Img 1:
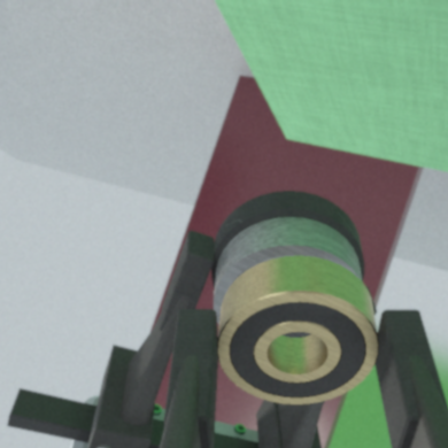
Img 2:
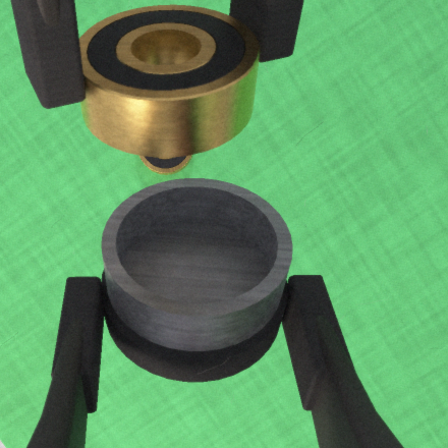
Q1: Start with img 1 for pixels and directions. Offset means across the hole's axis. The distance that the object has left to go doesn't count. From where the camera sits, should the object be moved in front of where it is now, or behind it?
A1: behind
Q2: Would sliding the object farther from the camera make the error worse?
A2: No
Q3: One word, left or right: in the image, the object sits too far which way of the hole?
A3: right
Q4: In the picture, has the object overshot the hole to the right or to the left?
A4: It has overshot to the right.
